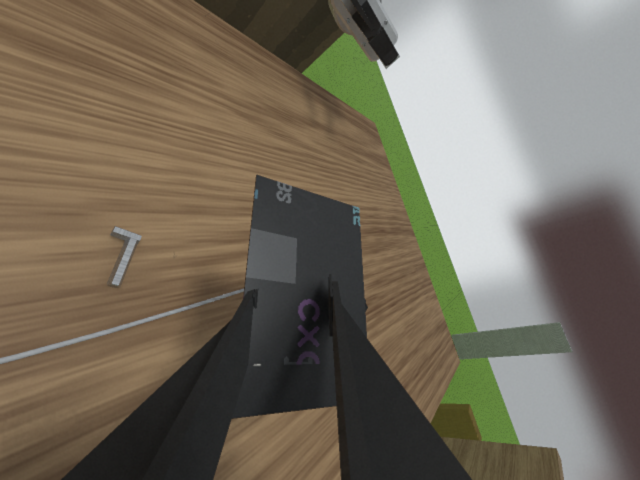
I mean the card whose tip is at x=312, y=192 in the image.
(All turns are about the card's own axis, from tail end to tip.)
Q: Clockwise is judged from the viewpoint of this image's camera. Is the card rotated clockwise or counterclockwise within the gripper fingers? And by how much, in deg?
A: clockwise, 31.7 degrees

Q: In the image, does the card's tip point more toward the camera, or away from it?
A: away

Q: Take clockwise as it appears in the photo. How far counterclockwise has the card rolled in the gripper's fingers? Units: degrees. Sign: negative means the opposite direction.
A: -31.7

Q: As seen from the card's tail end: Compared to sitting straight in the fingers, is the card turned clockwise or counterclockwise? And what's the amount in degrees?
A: clockwise, 31.7 degrees
